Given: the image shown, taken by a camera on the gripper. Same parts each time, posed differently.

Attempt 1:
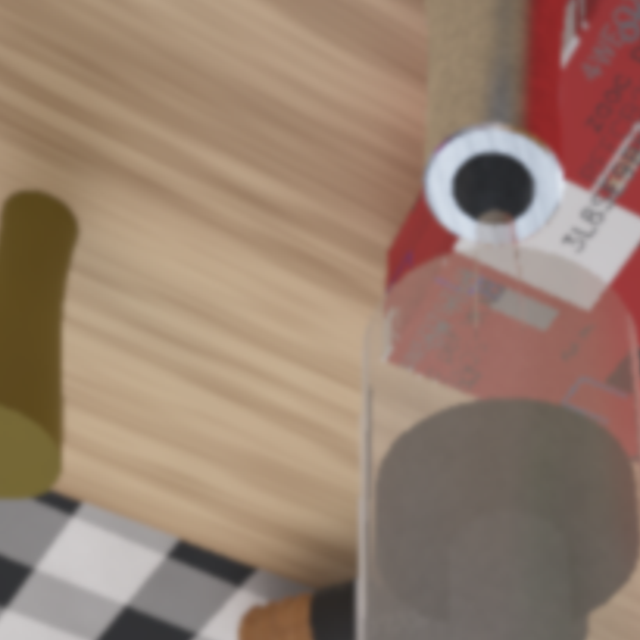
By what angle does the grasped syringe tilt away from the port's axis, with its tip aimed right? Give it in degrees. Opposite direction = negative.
-2
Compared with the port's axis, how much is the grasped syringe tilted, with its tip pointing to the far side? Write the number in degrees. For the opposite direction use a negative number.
0
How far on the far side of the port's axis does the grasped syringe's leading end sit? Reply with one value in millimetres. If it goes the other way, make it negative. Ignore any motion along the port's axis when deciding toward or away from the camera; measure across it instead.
-4.3
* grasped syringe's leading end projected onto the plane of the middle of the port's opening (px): (496, 149)
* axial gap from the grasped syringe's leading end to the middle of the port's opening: 10.8 mm

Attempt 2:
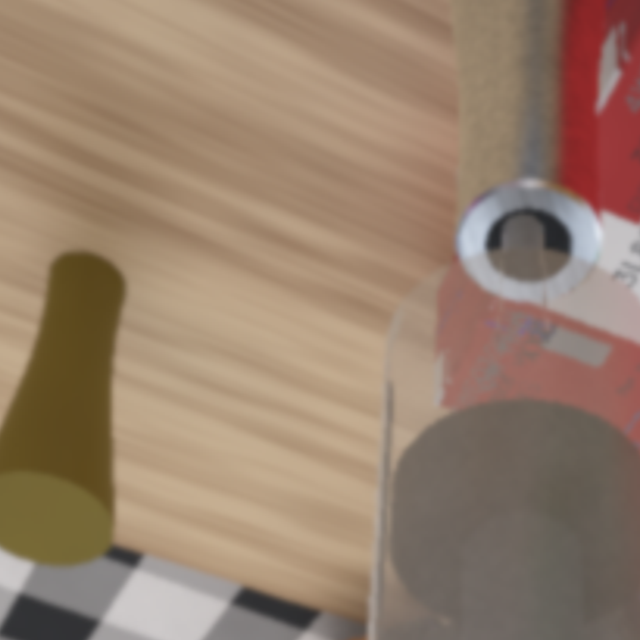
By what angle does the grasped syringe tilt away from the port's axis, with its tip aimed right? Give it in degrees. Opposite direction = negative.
0
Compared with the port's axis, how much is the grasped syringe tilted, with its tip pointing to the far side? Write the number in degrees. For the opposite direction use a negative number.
0
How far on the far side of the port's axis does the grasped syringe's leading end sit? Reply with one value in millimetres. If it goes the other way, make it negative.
-1.8
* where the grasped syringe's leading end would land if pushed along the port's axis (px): (522, 229)
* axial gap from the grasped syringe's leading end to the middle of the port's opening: 0.2 mm

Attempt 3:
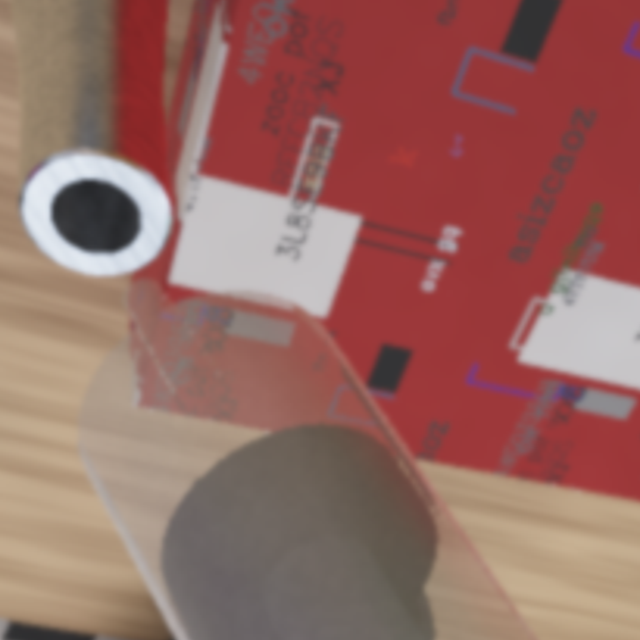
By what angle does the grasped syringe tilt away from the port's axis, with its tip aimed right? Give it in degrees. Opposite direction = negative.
-19
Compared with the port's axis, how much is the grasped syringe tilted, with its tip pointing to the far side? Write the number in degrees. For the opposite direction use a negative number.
5
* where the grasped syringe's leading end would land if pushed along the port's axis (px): (138, 216)
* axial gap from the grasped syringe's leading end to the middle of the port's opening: 10.9 mm

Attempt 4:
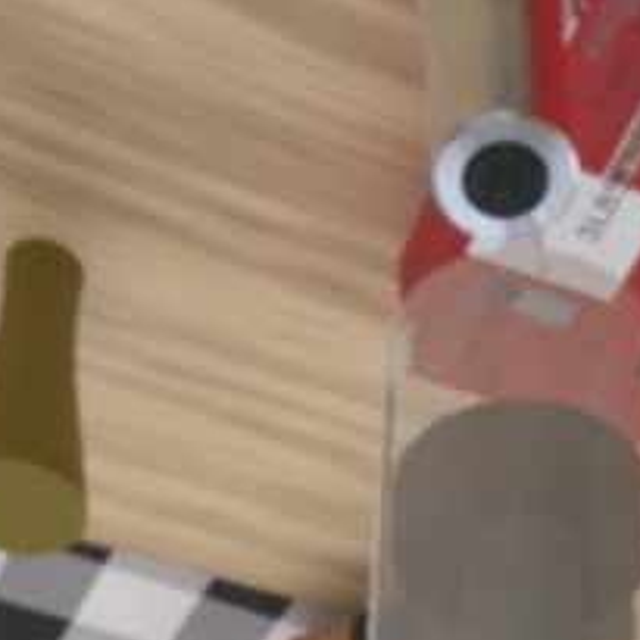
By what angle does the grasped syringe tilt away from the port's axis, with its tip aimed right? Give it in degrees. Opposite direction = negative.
3
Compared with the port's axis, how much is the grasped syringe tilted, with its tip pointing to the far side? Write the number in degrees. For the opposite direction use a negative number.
0
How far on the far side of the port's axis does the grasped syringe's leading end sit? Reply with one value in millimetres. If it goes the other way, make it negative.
1.8
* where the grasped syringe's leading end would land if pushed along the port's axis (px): (520, 196)
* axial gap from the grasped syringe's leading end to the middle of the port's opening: 4.7 mm

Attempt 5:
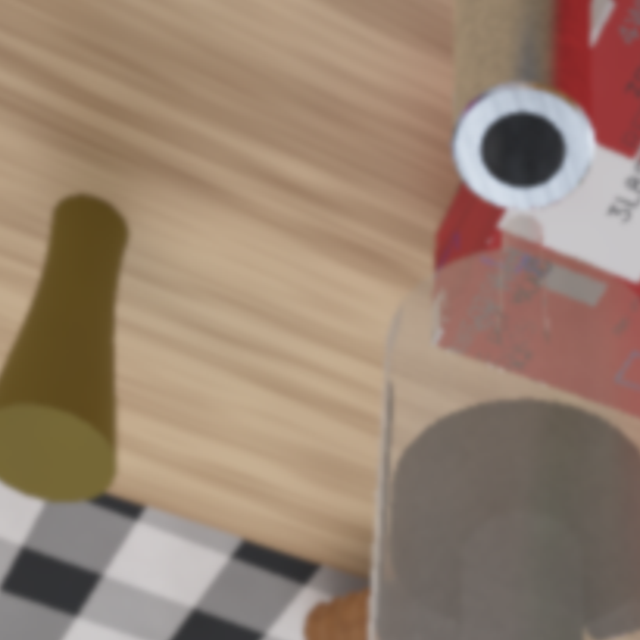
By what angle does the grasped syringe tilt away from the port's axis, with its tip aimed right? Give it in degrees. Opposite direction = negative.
0
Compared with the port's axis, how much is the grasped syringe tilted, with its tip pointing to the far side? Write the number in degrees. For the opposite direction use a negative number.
0
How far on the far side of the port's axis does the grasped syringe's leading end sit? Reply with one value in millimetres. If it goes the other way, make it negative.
0.0
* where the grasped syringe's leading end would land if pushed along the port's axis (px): (523, 151)
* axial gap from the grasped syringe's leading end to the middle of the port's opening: 11.2 mm

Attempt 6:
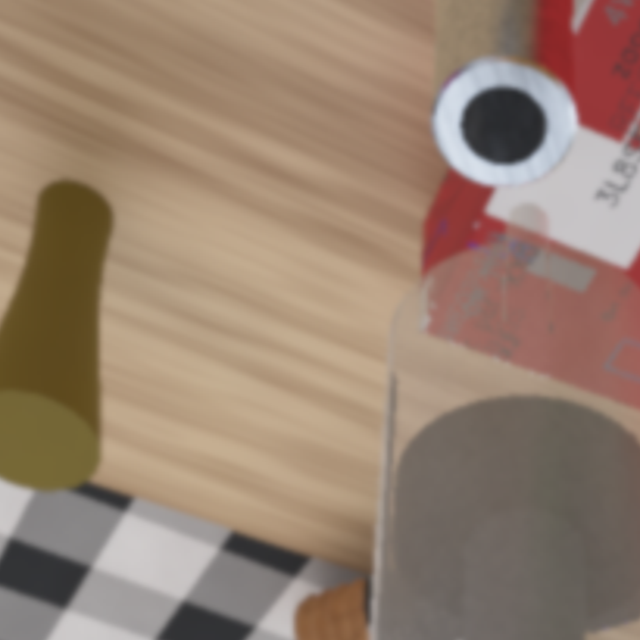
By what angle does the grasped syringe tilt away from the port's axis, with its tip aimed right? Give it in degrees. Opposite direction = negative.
0
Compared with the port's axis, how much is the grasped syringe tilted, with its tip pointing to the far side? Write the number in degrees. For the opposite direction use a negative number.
-1
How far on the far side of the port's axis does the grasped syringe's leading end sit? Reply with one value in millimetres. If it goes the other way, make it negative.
1.1
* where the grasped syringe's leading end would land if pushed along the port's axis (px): (527, 138)
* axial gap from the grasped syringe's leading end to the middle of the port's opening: 11.4 mm
